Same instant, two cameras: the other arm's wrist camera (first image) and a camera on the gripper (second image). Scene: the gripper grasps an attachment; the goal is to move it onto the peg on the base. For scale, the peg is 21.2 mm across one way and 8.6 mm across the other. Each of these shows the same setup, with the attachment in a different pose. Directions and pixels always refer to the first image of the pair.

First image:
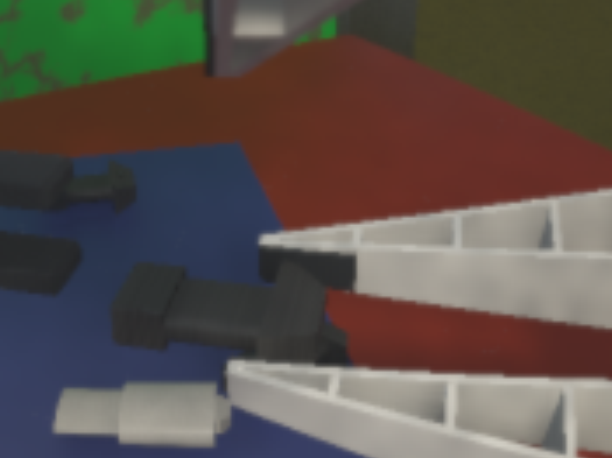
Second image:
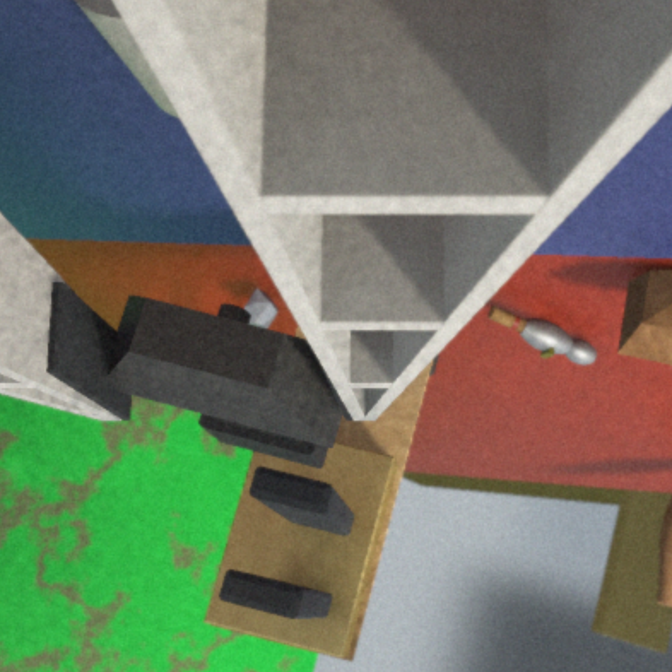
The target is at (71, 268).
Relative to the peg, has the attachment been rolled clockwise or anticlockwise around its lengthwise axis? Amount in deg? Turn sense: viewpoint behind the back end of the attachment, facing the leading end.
clockwise, 1 degree
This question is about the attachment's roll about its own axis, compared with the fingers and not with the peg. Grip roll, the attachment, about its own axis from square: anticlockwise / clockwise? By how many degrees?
clockwise, 15 degrees
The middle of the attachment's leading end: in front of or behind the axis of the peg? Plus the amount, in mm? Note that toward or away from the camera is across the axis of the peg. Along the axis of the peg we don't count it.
behind, 10 mm
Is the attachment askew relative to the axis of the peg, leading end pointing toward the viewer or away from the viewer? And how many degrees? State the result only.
0 degrees
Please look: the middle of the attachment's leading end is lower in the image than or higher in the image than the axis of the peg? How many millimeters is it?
lower, 8 mm
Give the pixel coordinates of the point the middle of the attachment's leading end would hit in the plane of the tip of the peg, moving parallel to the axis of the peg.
(79, 295)
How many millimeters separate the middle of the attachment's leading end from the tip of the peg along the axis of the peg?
15 mm

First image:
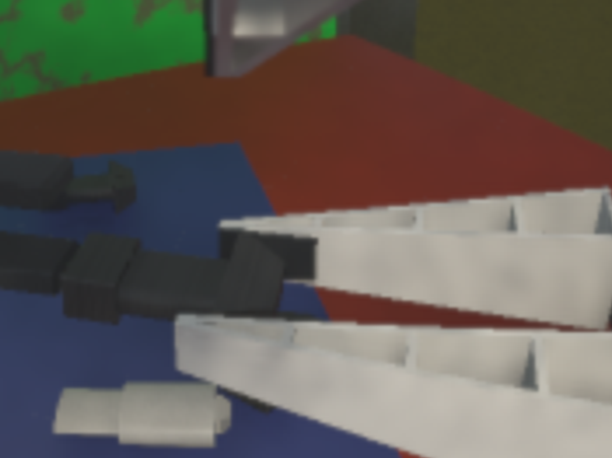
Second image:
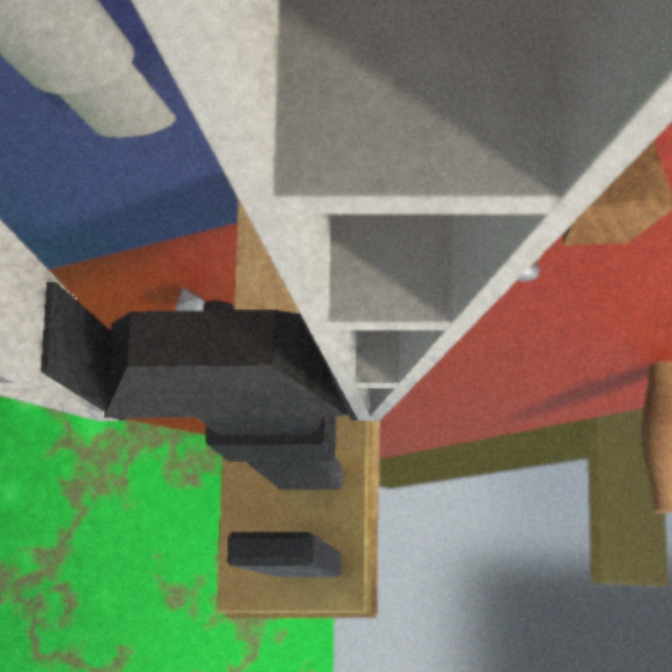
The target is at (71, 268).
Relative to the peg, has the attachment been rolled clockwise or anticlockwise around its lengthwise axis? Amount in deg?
0 degrees
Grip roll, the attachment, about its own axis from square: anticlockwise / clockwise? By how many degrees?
0 degrees
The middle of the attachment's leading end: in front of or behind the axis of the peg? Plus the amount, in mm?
in front, 3 mm
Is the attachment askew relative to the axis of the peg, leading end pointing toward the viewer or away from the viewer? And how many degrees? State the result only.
toward, 3 degrees
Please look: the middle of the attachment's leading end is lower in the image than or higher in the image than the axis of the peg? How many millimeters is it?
lower, 1 mm
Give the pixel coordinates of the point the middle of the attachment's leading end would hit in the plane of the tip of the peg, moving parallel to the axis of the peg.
(67, 272)
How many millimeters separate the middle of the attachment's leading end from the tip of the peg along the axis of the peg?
3 mm

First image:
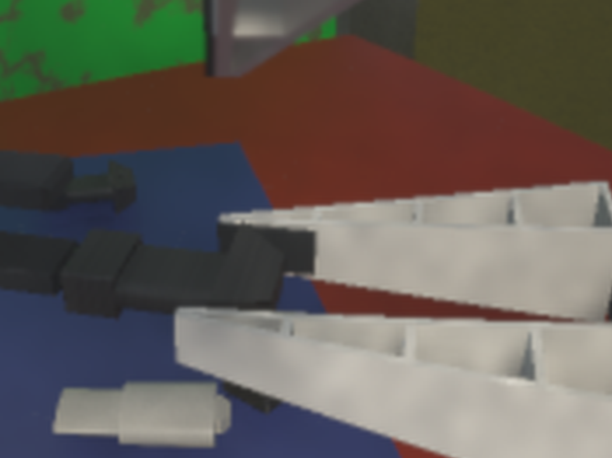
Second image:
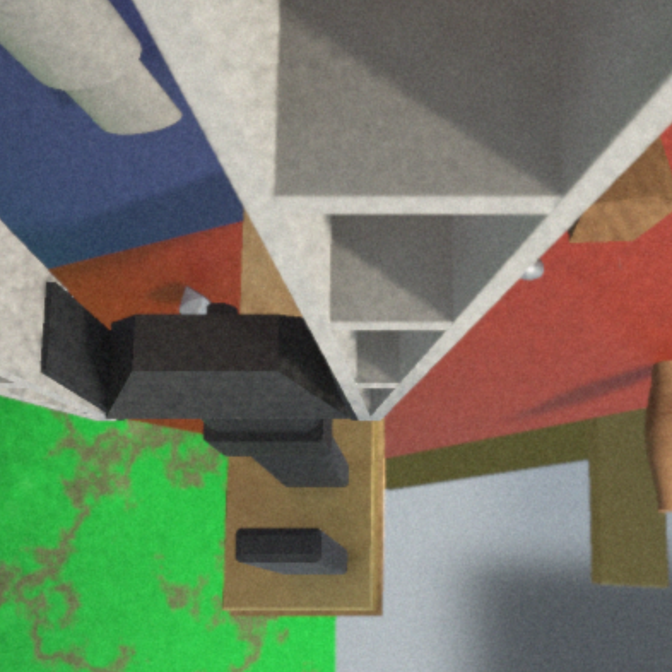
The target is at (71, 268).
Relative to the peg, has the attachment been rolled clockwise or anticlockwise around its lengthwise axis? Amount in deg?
0 degrees
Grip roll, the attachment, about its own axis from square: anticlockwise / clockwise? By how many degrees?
0 degrees
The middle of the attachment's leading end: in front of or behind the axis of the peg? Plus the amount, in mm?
0 mm
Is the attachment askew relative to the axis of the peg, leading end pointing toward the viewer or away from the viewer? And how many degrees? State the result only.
0 degrees
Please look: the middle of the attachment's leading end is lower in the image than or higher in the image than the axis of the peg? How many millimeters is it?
0 mm
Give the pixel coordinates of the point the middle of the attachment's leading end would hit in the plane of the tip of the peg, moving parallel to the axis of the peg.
(71, 268)
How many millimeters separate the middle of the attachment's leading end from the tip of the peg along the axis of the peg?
2 mm
